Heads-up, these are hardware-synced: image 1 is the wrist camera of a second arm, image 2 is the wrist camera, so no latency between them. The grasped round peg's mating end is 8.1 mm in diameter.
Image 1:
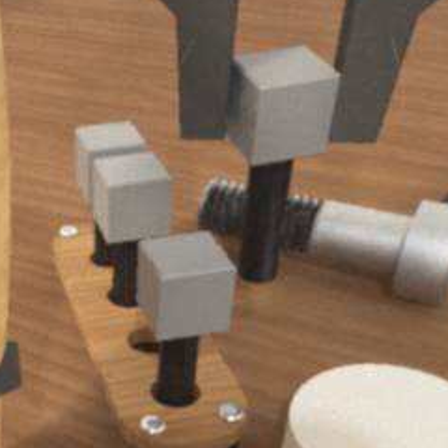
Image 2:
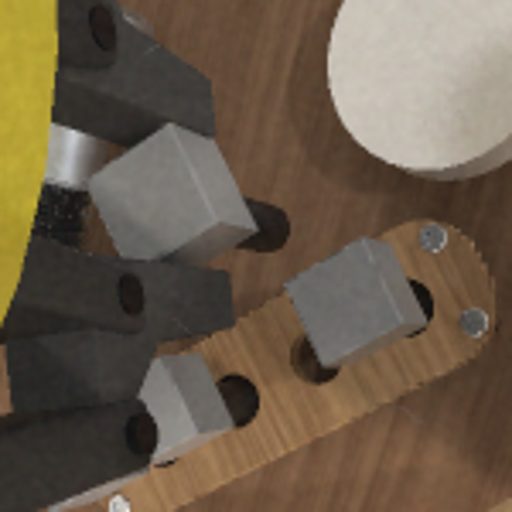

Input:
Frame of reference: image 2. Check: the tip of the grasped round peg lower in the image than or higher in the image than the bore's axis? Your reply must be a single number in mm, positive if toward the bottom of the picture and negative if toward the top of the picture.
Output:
-22

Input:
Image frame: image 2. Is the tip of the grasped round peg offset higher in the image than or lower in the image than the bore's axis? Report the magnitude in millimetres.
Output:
22 mm higher

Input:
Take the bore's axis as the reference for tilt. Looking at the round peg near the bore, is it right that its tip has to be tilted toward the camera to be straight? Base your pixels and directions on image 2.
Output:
Yes

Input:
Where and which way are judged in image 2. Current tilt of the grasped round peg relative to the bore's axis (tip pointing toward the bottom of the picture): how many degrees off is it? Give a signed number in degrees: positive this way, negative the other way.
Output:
0

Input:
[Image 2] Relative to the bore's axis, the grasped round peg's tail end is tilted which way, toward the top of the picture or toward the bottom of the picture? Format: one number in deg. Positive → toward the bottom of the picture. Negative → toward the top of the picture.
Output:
0
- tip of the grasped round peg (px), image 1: [257, 272]
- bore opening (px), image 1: [149, 339]
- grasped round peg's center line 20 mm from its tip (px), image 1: [268, 187]
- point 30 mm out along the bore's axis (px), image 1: [155, 225]
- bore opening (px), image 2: [316, 356]
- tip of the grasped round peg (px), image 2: [267, 229]
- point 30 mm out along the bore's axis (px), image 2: [250, 360]
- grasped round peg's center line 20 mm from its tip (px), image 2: [221, 217]
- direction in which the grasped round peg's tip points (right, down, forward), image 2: [0.37, -0.12, 0.92]
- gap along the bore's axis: 21 mm
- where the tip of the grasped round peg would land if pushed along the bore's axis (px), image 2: [312, 239]
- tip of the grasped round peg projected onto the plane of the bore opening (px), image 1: [246, 350]

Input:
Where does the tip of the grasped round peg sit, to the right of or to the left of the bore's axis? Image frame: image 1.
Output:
right
